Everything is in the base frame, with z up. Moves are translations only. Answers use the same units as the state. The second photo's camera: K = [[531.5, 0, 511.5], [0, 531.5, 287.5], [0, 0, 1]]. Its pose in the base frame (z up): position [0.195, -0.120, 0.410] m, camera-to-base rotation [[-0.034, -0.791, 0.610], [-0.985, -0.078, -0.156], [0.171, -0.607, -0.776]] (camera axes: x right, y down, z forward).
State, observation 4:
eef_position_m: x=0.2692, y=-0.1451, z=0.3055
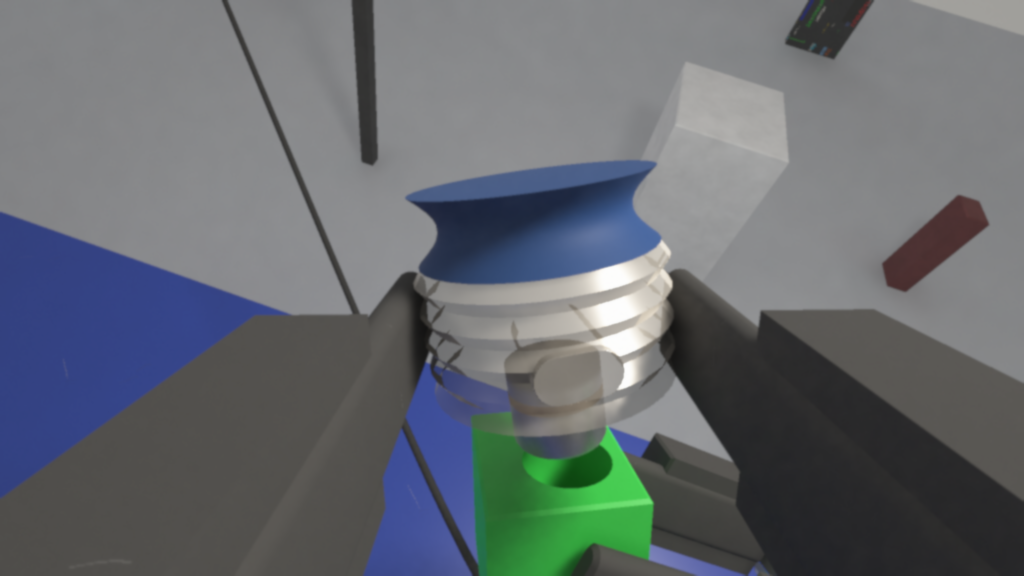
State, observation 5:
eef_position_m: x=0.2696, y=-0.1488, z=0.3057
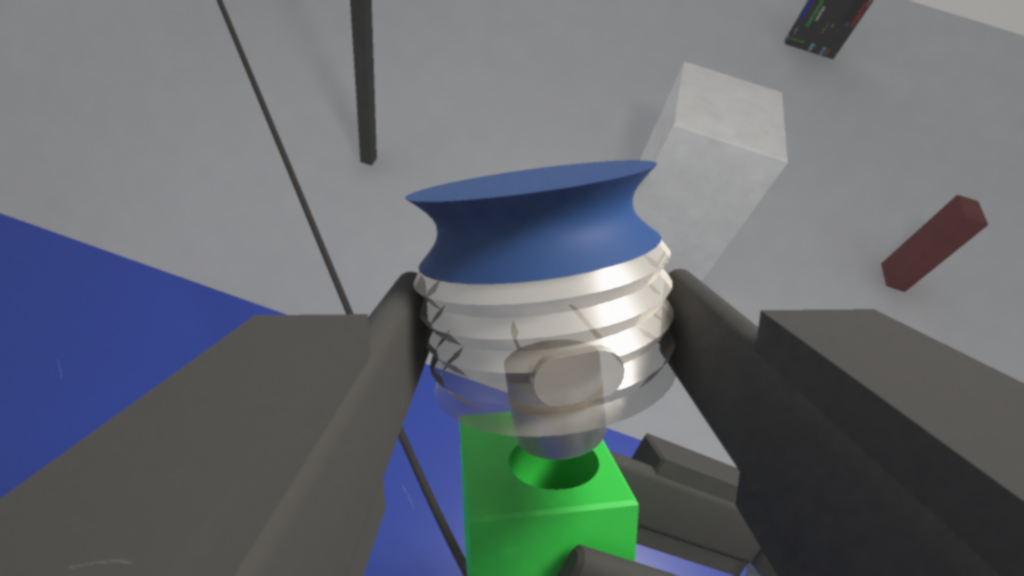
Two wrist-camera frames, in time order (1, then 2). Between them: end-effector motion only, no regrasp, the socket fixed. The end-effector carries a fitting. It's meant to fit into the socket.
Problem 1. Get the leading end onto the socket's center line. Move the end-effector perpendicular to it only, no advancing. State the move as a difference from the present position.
x=0.0045, y=0.0005, z=-0.0034
